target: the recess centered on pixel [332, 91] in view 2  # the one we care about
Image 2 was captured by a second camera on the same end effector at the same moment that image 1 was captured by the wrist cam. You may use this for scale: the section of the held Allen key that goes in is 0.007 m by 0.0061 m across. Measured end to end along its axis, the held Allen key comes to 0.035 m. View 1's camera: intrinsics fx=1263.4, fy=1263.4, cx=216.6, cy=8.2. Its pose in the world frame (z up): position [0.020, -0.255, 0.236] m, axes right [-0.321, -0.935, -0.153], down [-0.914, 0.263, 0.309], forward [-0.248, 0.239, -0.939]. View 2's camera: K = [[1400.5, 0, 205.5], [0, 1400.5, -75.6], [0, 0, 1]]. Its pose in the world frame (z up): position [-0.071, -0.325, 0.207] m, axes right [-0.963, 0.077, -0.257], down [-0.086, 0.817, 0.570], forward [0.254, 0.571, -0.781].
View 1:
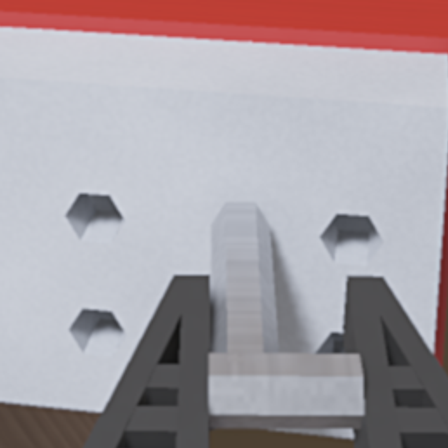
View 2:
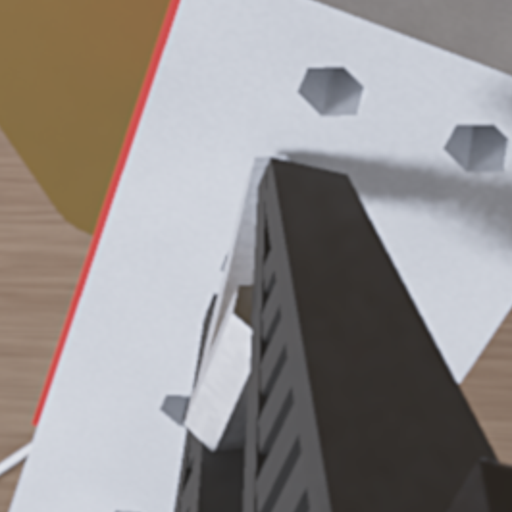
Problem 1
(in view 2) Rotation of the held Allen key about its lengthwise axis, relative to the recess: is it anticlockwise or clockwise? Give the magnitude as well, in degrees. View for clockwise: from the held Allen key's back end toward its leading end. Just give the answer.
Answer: 0°

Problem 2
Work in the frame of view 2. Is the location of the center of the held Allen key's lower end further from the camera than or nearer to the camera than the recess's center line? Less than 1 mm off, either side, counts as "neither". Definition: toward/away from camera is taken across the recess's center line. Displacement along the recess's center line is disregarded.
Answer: Further

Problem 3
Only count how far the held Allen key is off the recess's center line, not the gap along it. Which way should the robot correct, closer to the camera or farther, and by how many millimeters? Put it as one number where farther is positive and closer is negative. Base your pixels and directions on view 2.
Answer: -13.1 mm

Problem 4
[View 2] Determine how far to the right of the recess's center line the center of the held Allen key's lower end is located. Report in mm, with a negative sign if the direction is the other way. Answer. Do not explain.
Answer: -3.1

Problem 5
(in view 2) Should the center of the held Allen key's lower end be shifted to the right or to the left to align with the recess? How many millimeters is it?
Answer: Right, 3.1 mm

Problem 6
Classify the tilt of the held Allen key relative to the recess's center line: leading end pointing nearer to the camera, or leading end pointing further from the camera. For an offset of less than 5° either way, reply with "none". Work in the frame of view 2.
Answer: Further

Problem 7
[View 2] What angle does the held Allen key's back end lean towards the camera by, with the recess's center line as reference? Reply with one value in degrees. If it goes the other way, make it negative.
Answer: 8

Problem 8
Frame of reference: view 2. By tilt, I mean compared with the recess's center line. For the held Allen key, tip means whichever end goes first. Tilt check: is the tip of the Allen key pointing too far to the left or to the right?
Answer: left

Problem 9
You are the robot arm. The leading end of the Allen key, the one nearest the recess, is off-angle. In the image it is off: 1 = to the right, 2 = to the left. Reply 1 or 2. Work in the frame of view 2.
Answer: 2
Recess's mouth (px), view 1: (351, 239)
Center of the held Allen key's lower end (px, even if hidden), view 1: (240, 222)
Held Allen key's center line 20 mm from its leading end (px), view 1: (243, 320)
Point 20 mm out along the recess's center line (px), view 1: (341, 330)
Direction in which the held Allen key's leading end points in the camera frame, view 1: [0.00, -0.36, 0.93]
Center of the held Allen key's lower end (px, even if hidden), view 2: (276, 176)
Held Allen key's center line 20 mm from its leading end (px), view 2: (250, 304)
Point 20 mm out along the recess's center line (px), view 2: (292, 234)
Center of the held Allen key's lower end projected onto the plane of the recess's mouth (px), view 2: (279, 166)
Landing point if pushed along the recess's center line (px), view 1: (241, 216)

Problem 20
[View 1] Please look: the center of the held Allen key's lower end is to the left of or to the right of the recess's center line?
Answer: Left
